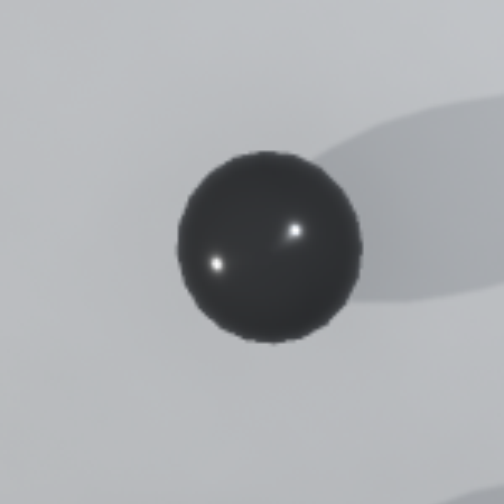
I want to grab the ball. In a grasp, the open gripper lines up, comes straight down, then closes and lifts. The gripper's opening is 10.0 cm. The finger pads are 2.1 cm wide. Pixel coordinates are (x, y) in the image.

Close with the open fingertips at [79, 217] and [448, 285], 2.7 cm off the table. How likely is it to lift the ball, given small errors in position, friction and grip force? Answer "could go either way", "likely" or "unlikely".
likely
